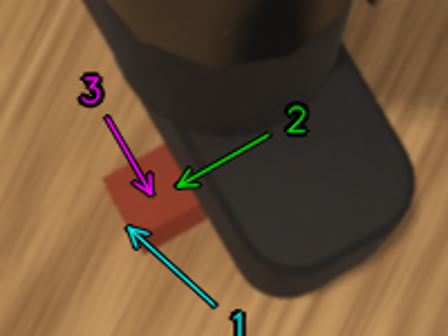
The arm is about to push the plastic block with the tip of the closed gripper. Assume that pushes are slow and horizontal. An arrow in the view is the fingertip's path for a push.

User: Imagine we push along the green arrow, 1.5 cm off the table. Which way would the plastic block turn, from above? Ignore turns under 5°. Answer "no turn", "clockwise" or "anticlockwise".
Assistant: no turn
